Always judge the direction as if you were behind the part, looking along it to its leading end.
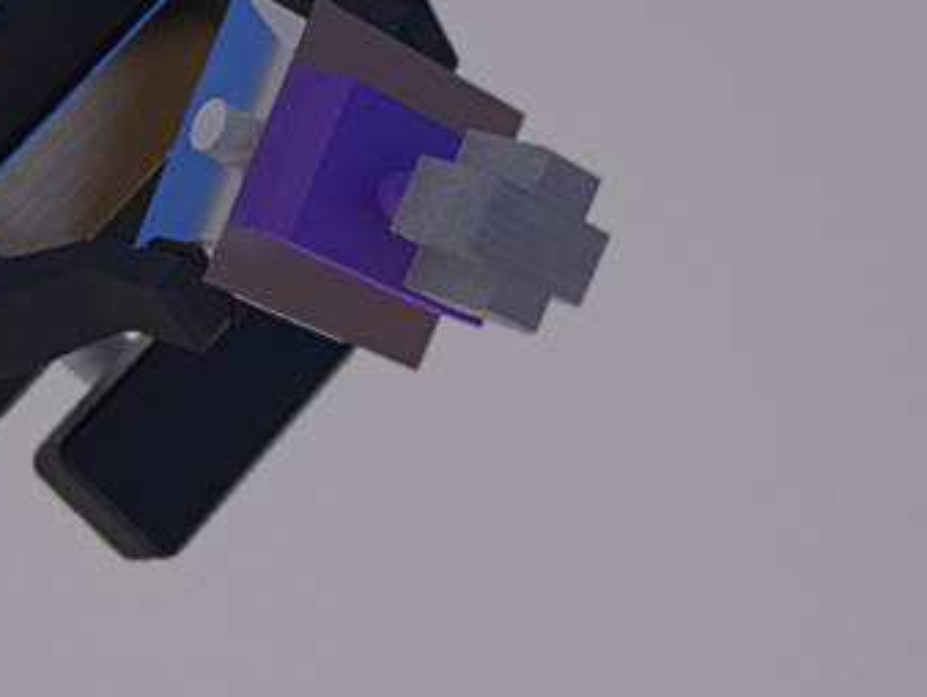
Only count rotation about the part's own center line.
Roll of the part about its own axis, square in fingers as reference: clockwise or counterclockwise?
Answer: Clockwise
